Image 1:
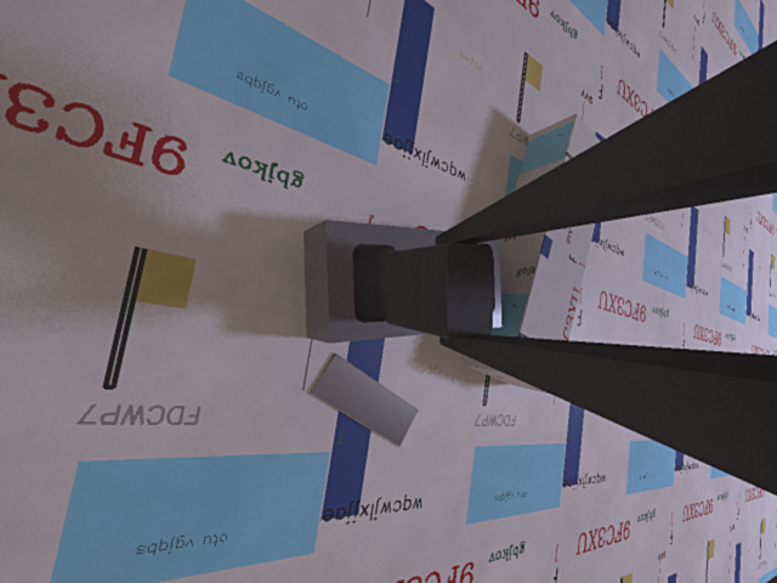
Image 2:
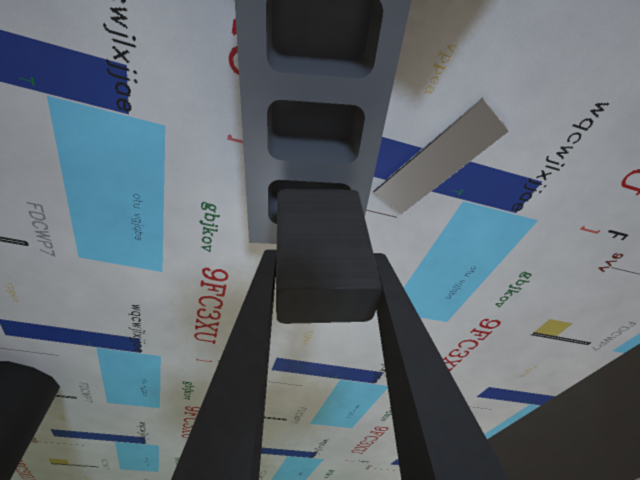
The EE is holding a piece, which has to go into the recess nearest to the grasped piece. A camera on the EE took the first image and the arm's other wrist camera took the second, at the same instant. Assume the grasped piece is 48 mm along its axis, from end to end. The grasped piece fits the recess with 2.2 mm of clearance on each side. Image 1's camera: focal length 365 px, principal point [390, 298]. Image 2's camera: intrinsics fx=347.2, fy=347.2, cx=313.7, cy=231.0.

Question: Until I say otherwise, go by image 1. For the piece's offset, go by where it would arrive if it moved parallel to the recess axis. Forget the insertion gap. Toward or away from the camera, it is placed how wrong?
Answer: Too far away from the camera
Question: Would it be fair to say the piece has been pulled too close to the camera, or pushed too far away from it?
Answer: pushed
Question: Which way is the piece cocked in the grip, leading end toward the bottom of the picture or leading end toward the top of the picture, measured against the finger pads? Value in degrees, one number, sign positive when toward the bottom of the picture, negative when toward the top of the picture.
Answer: -3
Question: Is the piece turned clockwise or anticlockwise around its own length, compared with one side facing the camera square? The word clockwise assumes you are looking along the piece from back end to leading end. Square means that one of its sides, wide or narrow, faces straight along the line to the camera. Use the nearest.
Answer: anticlockwise
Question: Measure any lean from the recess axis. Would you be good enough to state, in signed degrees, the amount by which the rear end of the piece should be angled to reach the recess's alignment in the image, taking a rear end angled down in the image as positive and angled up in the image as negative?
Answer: -3°
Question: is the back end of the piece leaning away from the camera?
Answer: no
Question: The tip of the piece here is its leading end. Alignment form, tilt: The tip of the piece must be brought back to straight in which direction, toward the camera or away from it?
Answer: The tip must be brought back 5° toward the camera.
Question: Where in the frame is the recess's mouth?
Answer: [376, 283]
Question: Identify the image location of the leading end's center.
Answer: [404, 288]
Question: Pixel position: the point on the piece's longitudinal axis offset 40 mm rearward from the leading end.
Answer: [456, 290]
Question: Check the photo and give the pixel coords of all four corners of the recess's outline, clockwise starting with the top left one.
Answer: [352, 243], [397, 245], [399, 320], [354, 323]
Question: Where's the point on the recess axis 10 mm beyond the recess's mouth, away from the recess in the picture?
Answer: [387, 282]
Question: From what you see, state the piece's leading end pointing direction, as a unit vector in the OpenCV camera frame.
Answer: [-0.45, -0.05, 0.89]
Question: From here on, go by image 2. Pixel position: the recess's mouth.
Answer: [309, 204]
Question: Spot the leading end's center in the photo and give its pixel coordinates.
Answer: [317, 208]
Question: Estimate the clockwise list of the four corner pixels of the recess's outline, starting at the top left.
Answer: [267, 179], [353, 183], [345, 227], [268, 223]
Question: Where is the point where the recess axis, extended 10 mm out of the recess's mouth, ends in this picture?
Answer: [309, 217]
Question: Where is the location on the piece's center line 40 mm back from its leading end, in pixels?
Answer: [325, 285]
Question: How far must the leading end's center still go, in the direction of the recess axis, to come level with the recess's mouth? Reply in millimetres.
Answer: 13.0 mm
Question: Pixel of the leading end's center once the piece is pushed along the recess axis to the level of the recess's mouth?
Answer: [316, 191]
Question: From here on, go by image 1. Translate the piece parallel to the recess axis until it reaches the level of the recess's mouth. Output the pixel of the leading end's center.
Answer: [390, 289]
